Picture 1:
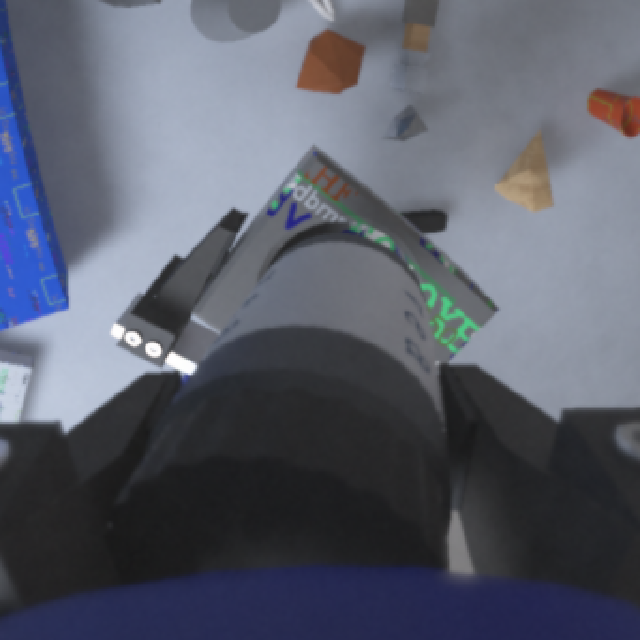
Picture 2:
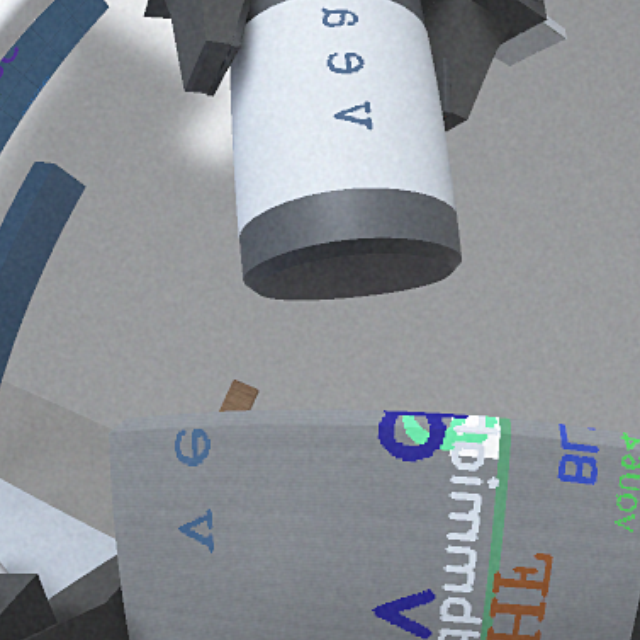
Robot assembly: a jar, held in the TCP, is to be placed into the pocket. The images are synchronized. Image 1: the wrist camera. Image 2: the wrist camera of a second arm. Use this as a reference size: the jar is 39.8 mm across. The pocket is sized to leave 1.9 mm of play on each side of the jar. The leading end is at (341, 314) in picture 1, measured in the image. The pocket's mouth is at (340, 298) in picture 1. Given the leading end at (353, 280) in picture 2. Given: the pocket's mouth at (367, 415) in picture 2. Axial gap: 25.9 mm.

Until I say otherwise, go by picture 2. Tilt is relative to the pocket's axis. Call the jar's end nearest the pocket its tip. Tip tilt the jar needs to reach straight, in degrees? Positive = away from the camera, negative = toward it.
-4°
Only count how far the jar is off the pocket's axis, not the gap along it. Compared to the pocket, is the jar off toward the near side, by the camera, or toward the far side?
Toward the far side, 3.7 mm.
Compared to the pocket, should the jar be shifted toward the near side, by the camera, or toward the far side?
Toward the near side, 3.7 mm.
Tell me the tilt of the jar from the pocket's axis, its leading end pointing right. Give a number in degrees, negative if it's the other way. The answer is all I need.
8
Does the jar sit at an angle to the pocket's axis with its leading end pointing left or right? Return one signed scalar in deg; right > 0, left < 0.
8
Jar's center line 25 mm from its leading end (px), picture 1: (330, 360)
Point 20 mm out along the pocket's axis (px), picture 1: (345, 324)
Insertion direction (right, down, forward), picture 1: [-0.01, -0.54, 0.84]
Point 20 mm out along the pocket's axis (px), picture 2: (371, 305)
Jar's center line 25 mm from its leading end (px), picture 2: (341, 164)
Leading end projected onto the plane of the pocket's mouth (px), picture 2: (348, 415)
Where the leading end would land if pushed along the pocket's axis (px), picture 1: (335, 281)
